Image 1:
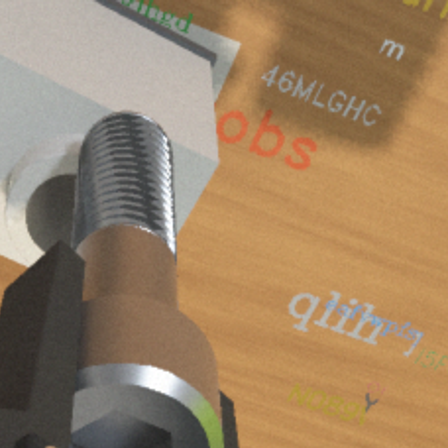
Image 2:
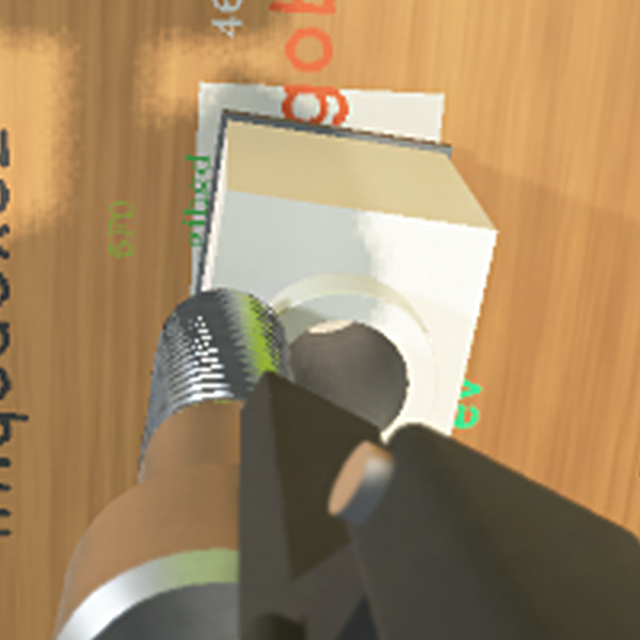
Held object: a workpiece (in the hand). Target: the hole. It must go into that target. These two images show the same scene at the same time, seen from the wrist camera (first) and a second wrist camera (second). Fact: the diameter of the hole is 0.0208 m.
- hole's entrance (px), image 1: (72, 219)
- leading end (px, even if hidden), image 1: (125, 155)
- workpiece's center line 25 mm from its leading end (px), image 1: (124, 213)
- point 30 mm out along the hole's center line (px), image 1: (64, 289)
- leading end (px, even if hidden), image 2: (222, 349)
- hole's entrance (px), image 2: (341, 385)
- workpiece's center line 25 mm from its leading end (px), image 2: (222, 408)
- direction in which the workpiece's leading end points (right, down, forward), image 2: [0.00, -0.36, 0.93]
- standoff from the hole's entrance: 2.0 mm
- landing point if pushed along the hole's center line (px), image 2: (222, 344)
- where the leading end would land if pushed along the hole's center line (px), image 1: (125, 151)

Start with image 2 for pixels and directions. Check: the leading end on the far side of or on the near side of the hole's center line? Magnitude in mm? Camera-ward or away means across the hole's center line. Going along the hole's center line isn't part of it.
near side, 8.2 mm

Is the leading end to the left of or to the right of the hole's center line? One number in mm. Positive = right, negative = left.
-17.4

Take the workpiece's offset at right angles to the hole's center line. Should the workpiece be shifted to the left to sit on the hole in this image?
No

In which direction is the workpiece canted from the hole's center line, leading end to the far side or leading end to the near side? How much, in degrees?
far side, 0.7°

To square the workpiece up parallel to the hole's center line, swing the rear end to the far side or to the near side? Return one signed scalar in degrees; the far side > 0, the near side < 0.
+0.7
